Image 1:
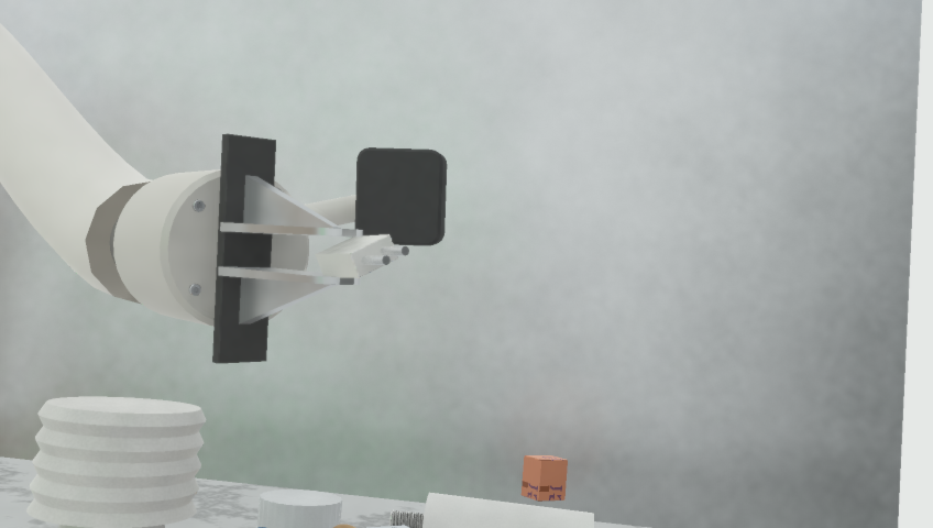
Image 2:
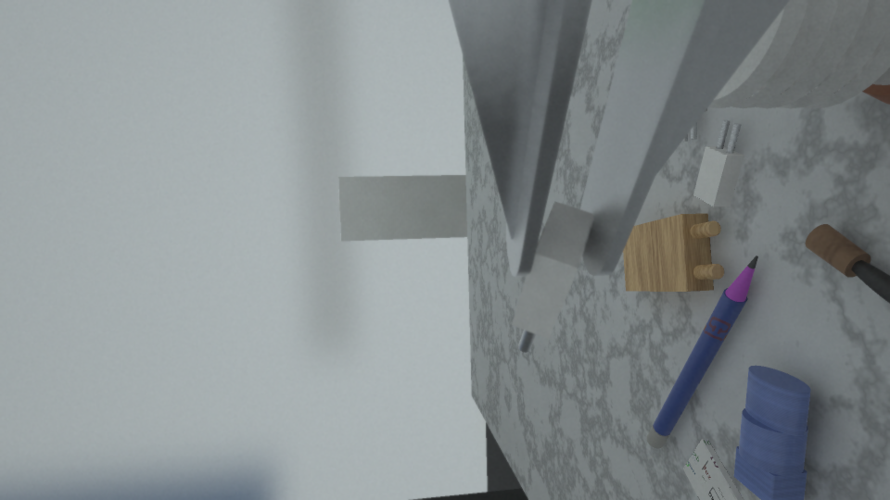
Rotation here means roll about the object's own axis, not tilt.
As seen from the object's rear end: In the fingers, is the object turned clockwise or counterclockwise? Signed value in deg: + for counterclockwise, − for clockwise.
-24.5
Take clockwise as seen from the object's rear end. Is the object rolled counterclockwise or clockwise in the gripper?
Clockwise
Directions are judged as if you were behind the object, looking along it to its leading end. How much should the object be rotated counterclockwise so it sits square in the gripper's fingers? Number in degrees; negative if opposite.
+24.5
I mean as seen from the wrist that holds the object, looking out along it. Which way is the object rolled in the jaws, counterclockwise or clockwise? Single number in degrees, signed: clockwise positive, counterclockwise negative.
+24.5
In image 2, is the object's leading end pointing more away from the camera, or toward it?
Away
